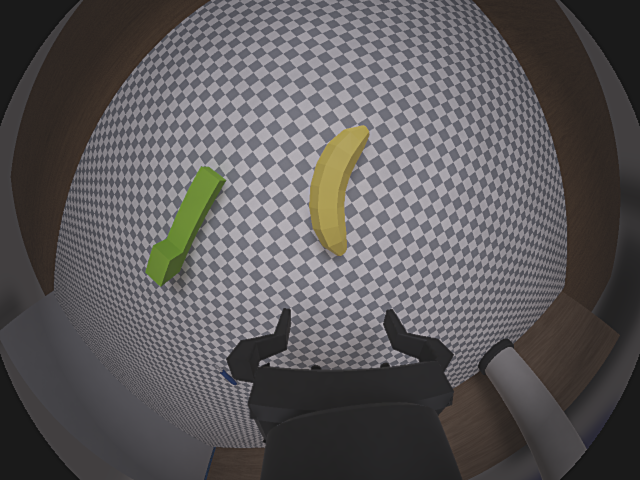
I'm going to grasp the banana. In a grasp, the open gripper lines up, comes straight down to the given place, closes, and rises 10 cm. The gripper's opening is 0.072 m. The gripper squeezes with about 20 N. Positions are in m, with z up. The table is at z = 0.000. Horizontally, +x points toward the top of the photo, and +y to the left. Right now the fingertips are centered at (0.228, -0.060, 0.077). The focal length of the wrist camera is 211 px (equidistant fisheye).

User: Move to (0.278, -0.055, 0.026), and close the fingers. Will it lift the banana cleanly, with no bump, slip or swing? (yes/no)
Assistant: no

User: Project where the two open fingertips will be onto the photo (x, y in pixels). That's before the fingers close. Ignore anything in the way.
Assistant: (289, 234) and (369, 237)
